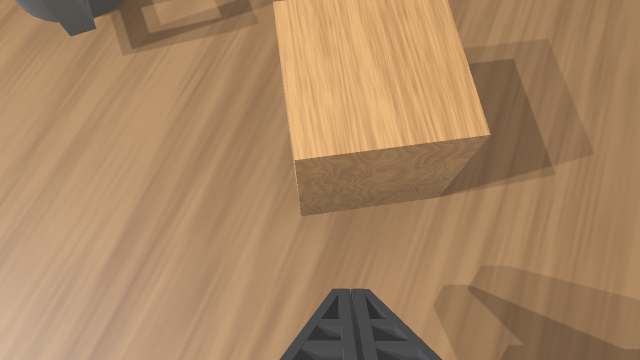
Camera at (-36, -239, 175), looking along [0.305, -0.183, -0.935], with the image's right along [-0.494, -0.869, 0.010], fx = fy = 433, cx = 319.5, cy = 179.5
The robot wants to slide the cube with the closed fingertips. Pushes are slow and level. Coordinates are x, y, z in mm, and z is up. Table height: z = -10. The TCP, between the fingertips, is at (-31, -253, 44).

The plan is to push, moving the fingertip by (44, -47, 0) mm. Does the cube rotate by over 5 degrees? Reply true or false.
true

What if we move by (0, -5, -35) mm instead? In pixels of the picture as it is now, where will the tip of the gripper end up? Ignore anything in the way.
(353, 305)

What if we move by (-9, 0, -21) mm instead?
(359, 333)

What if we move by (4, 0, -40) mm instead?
(337, 304)

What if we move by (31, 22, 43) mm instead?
(199, 203)

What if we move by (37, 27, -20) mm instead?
(223, 251)

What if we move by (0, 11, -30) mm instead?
(316, 326)

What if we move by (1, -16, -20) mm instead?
(385, 282)
